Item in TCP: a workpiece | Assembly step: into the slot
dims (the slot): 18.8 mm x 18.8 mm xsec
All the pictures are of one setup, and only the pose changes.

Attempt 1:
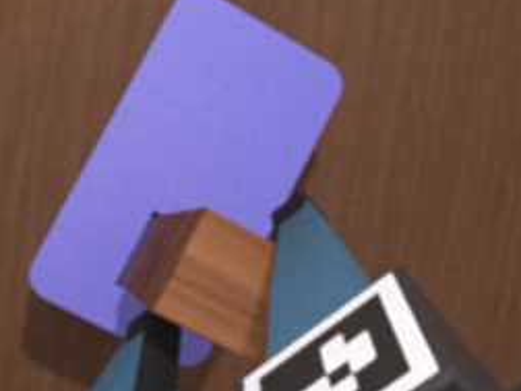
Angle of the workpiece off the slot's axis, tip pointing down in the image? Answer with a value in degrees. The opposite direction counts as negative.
0.0

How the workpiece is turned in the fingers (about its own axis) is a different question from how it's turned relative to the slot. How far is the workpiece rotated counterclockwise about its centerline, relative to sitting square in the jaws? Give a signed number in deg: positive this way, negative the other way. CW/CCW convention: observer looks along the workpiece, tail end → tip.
+22.1

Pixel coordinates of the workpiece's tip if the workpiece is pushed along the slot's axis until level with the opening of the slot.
(172, 267)

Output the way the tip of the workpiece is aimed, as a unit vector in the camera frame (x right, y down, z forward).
[-0.22, 0.02, 0.97]

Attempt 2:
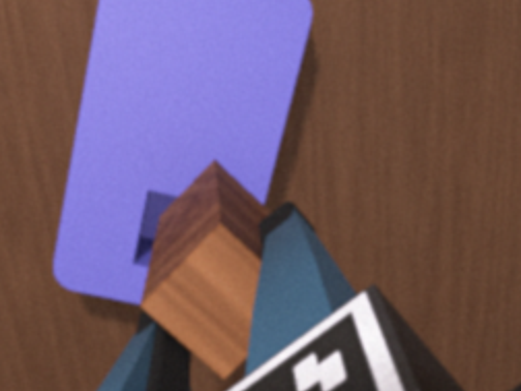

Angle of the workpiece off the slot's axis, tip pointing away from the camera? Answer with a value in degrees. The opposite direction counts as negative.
+6.7

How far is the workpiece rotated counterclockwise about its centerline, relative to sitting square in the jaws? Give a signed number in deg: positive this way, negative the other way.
+6.7

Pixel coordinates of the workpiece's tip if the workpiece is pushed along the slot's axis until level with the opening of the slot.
(216, 204)

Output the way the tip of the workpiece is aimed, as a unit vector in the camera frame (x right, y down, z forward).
[-0.05, -0.22, 0.97]

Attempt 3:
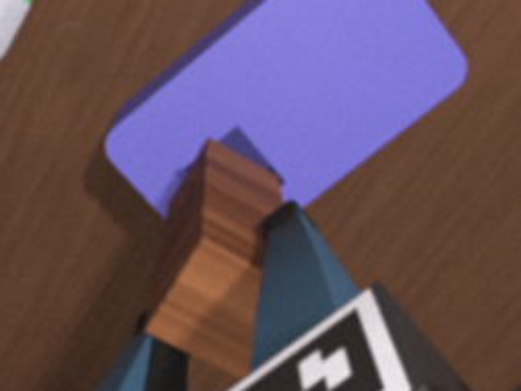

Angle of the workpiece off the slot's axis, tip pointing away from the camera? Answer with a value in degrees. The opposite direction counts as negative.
+2.1

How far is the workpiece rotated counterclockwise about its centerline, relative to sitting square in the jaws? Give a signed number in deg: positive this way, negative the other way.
+19.9

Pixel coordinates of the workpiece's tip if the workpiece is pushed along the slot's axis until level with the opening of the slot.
(219, 165)

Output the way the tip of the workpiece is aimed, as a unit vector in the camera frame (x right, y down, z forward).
[-0.03, -0.33, 0.94]
